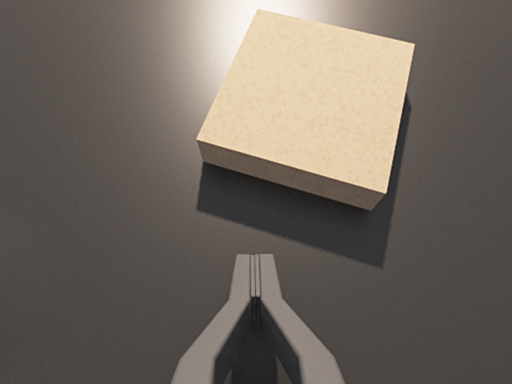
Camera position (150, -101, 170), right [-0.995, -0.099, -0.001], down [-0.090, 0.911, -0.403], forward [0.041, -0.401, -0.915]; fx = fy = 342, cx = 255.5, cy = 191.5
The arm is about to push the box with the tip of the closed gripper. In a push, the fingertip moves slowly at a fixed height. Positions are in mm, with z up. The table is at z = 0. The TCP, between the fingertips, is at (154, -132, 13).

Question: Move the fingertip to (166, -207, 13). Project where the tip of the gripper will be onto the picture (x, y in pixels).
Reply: (247, 127)

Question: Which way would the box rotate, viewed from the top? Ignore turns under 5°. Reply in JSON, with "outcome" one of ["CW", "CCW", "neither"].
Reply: {"outcome": "CW"}

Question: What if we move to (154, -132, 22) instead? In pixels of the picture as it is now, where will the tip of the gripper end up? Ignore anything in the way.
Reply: (254, 264)
